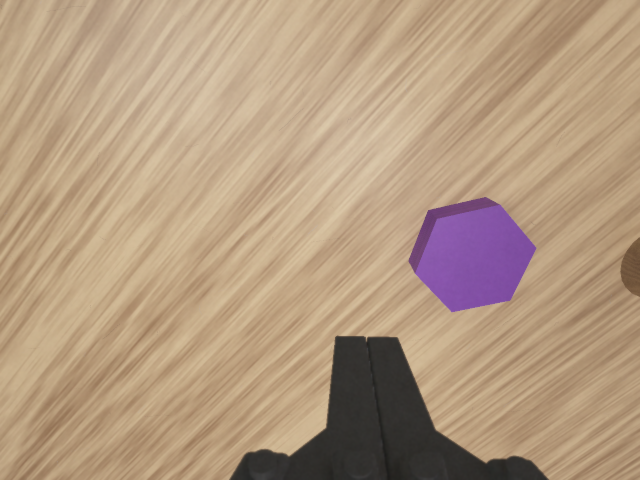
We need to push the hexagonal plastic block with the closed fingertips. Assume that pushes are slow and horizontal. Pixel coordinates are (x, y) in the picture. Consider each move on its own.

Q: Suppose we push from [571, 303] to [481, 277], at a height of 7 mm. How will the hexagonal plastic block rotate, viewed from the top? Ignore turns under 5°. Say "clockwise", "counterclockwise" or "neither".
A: clockwise

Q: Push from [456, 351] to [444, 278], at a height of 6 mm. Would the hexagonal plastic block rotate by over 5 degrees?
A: Yes.

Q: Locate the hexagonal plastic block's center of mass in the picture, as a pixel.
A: [468, 254]

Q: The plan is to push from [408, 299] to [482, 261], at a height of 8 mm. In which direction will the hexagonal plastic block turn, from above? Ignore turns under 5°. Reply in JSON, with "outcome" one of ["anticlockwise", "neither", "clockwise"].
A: {"outcome": "anticlockwise"}

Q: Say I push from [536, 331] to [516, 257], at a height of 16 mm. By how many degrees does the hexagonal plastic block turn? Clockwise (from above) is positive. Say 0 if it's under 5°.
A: -17

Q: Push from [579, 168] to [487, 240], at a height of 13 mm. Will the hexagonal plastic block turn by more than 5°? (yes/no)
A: no
